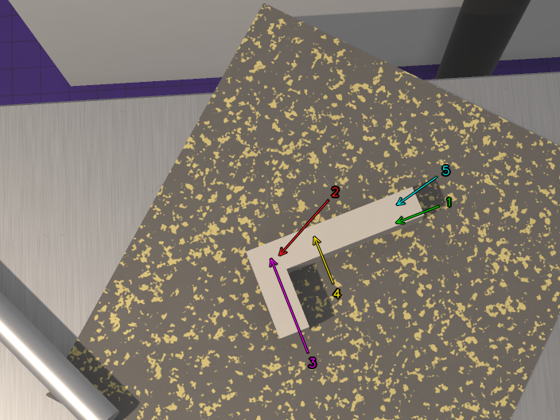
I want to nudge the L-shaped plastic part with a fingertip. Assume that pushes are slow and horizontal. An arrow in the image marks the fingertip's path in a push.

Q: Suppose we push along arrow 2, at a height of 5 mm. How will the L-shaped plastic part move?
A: It slides, and turns counterclockwise by about 10° (seen from above).
